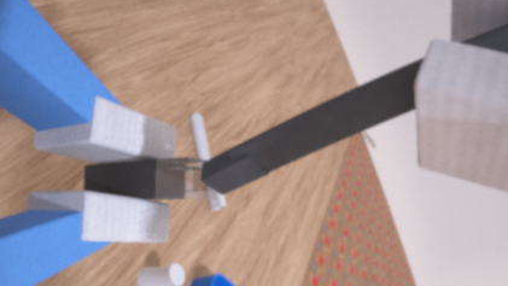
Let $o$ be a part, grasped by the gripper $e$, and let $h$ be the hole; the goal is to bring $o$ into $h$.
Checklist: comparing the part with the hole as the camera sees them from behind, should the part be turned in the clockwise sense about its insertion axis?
No
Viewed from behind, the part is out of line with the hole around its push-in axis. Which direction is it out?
Clockwise
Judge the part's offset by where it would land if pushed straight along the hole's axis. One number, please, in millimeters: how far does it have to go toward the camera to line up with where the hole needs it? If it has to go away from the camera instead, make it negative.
-7.1 mm
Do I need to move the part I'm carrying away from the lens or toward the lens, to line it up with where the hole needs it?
I need to move it away from the lens.
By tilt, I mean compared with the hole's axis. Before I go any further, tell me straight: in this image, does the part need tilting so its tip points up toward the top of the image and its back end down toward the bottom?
Yes
